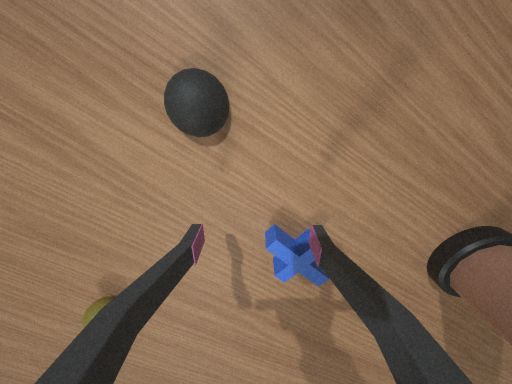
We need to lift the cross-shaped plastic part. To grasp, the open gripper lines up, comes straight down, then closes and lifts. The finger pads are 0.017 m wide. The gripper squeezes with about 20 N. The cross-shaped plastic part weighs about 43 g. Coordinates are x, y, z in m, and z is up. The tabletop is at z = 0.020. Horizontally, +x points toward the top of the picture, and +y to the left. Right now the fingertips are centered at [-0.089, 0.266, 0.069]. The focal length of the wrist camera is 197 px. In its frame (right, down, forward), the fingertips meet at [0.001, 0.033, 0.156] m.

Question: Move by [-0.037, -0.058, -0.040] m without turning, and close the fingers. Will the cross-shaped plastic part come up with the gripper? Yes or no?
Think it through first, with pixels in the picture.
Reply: Open fingertips: [271, 238] and [351, 239]
Their height above the table: 0.009 m
Way in: a finger hits the cross-shaped plastic part at [272, 253].
Answer: No
